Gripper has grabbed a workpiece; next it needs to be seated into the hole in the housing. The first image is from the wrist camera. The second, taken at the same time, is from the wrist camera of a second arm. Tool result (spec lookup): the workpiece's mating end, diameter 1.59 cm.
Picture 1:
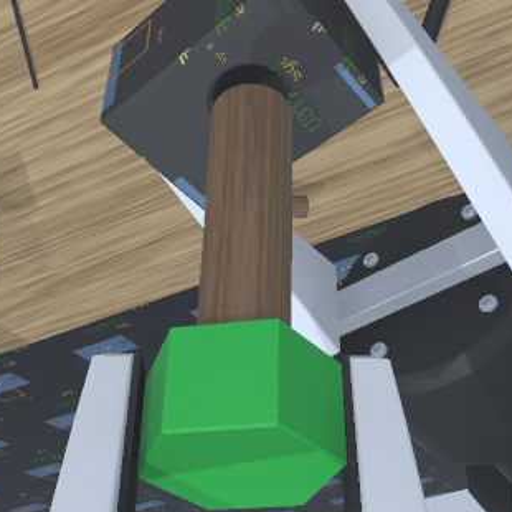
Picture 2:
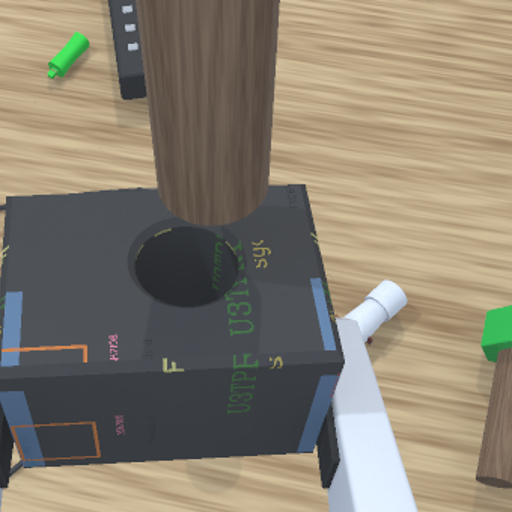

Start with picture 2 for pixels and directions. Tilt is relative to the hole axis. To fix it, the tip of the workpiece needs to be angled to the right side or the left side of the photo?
It needs to be angled to the left side.
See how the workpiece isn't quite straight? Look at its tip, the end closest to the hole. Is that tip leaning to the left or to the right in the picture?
Right
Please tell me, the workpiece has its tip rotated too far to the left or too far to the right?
Too far to the right.
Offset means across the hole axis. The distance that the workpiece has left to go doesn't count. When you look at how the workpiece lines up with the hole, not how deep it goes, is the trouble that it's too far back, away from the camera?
Yes
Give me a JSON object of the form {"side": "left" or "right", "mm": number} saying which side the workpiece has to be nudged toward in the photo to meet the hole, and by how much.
{"side": "left", "mm": 3.2}
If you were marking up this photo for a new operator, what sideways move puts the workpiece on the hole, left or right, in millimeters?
Left, 3.2 mm
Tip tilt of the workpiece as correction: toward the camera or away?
As correction, the tip should be tilted 4° toward the camera.
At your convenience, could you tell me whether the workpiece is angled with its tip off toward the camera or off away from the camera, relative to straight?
Away
